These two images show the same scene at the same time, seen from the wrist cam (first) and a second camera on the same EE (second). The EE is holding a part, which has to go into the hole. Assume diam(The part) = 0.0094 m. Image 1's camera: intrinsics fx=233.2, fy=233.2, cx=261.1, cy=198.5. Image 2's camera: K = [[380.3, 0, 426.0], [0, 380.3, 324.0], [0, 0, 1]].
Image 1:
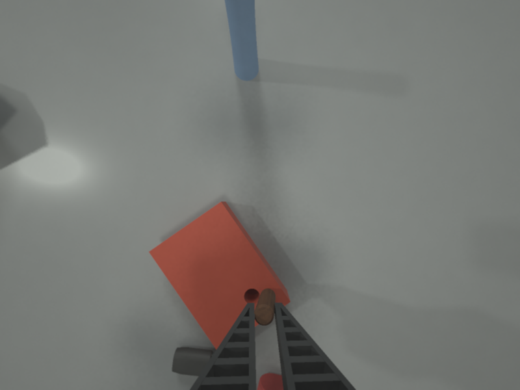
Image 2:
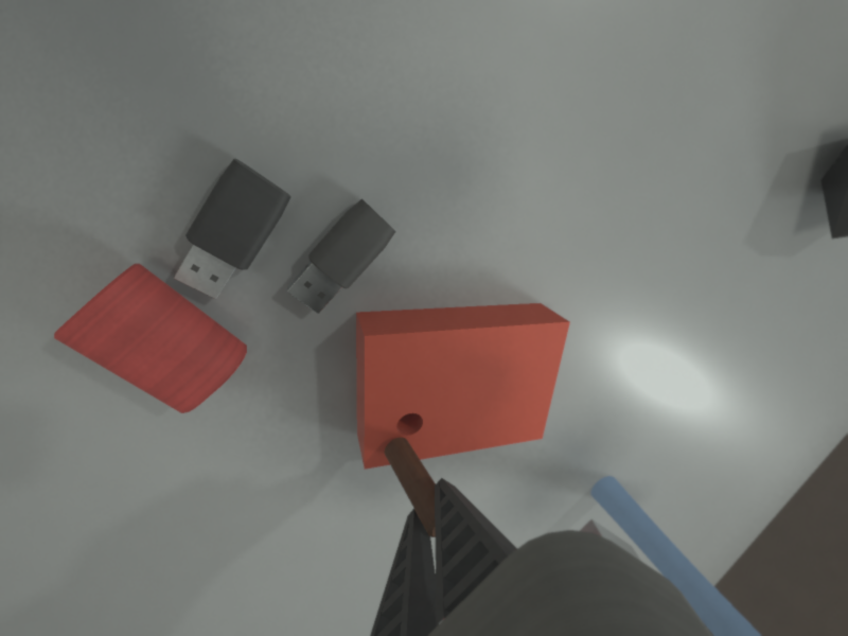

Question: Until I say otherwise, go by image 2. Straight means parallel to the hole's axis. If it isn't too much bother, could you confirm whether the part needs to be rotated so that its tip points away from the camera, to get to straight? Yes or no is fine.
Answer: Yes

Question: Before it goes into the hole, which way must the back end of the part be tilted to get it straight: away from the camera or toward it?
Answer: The back end must be tilted 3.8° toward the camera.

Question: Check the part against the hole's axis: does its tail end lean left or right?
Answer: Right

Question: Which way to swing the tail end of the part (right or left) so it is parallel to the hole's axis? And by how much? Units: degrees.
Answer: 9.3 degrees left

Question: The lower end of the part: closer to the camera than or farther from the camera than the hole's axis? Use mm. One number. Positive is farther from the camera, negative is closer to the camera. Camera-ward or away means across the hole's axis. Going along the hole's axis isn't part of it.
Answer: 6

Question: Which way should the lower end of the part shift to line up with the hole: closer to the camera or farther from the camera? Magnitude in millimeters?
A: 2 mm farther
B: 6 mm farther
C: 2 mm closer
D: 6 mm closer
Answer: D
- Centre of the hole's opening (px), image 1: (252,296)
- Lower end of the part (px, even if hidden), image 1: (267,296)
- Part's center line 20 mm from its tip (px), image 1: (265,305)
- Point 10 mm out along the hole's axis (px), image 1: (251,303)
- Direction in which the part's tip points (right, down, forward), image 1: [0.08, 0.16, 0.98]
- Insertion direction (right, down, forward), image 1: [-0.01, 0.01, 1.00]
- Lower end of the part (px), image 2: (395,446)
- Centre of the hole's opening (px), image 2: (410,424)
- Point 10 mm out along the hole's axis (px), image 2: (417,443)
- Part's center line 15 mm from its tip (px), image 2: (413,476)
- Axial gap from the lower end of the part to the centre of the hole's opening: 1 mm
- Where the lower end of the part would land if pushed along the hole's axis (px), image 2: (395,444)
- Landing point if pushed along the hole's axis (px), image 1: (267,295)

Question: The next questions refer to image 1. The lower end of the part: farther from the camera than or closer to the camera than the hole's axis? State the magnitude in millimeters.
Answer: 0 mm
